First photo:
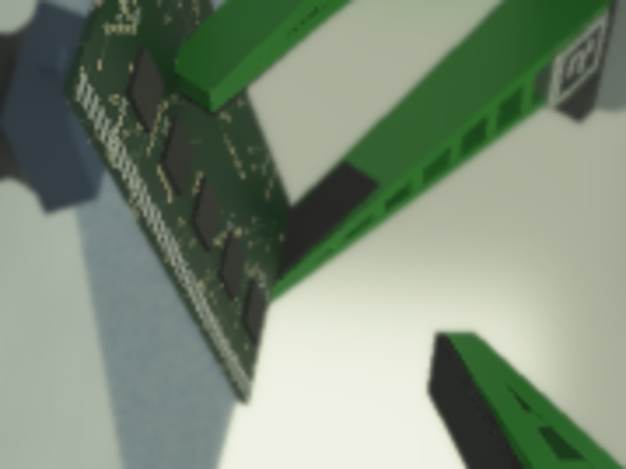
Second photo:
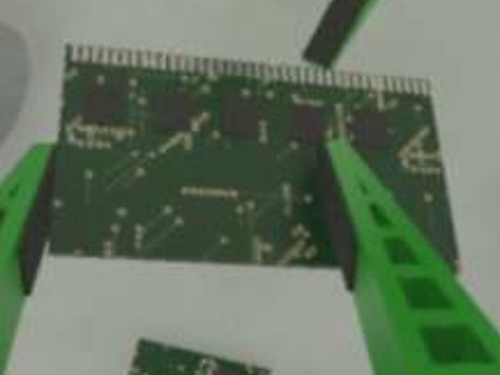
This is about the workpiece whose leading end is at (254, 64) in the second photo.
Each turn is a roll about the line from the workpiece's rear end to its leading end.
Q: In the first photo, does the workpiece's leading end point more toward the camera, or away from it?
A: Toward
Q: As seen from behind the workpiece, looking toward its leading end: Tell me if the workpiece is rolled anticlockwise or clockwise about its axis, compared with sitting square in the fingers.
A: Clockwise
